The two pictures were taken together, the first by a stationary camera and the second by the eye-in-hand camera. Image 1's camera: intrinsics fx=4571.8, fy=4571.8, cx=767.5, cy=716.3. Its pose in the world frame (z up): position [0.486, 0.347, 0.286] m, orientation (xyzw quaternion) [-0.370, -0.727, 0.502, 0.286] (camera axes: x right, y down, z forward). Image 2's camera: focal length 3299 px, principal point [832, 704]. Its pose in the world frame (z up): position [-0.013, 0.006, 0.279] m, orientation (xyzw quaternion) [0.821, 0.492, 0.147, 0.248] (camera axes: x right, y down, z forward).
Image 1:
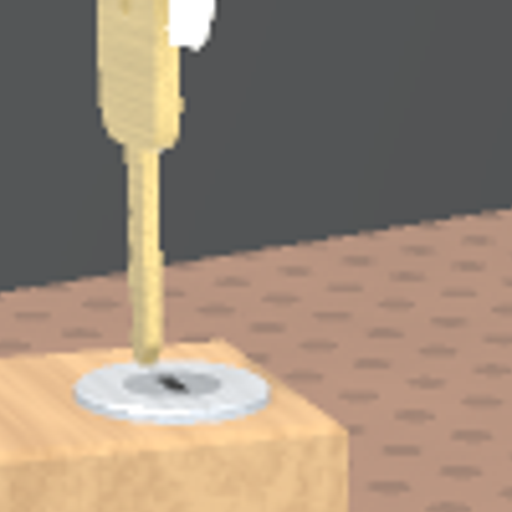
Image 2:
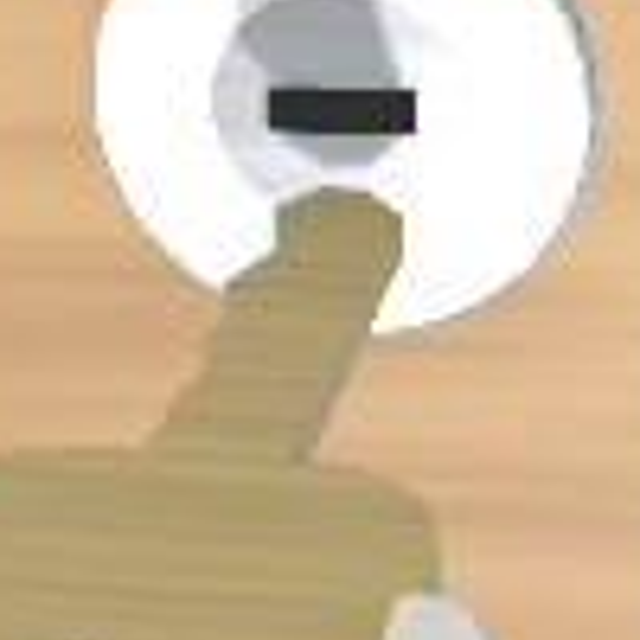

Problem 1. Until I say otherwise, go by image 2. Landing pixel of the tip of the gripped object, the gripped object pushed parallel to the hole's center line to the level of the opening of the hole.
[353, 180]
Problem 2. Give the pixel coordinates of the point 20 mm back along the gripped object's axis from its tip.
[251, 387]
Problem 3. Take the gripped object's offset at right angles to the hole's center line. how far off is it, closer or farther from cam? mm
farther, 4 mm
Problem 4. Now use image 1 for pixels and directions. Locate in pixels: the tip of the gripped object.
[146, 364]
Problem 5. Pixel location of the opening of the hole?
[172, 384]
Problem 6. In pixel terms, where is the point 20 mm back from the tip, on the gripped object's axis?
[142, 215]
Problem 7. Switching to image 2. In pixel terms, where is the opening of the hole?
[340, 110]
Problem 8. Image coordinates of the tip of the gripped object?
[345, 206]
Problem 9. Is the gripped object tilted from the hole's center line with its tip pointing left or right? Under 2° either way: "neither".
Right
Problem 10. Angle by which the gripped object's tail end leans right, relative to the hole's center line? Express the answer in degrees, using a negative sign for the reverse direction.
-5
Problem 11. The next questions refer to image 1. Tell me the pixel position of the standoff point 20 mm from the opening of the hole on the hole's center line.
[172, 239]
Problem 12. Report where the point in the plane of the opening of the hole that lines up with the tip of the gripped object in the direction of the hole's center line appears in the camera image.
[146, 387]
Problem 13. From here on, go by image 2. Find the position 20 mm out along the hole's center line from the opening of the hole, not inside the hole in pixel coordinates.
[286, 284]
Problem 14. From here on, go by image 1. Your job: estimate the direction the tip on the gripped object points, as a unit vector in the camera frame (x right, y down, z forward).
[-0.01, 0.97, 0.25]
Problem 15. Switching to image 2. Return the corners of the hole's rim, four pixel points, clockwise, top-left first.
[264, 86], [414, 89], [417, 135], [267, 132]
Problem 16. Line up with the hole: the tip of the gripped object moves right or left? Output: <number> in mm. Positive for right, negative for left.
-2
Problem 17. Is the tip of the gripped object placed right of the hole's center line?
Yes
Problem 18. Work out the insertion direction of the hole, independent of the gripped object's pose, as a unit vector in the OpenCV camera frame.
[0.00, -0.55, 0.83]
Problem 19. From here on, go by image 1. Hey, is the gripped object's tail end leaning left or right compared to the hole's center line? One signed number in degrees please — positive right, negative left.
-1
